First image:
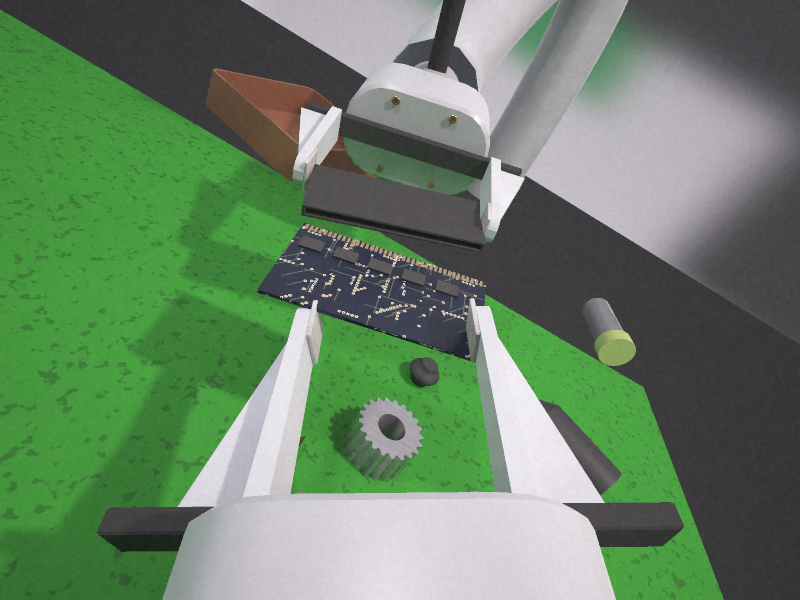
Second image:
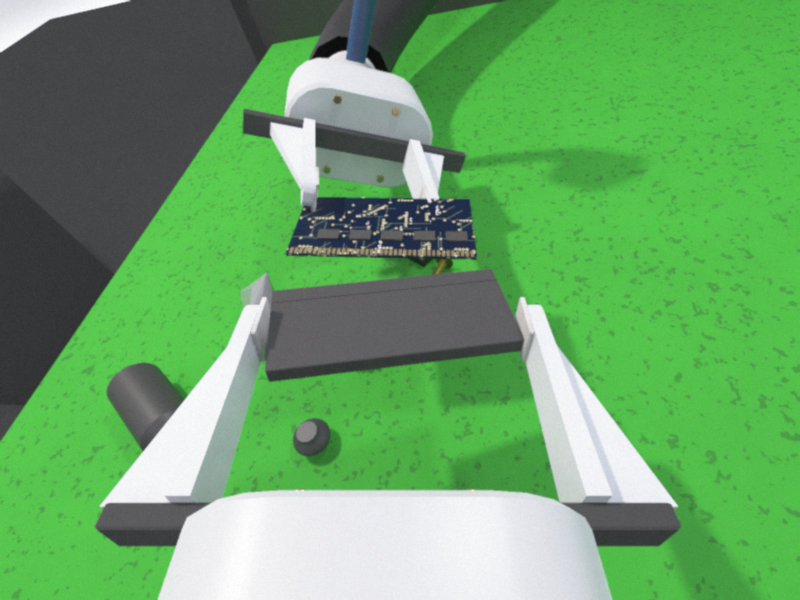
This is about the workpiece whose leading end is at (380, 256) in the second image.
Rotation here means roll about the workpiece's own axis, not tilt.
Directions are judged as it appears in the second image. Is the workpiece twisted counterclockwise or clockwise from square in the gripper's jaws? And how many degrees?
Counterclockwise, 16°
